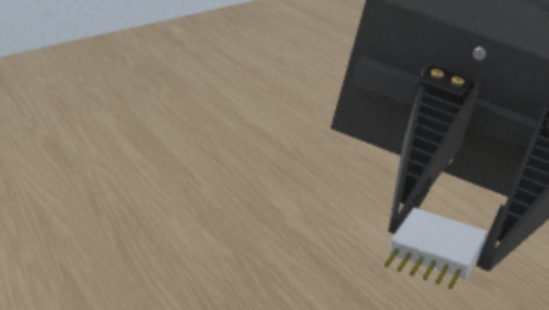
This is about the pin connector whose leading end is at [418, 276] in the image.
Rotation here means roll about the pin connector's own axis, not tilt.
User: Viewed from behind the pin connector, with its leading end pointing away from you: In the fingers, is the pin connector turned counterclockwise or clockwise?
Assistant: Clockwise
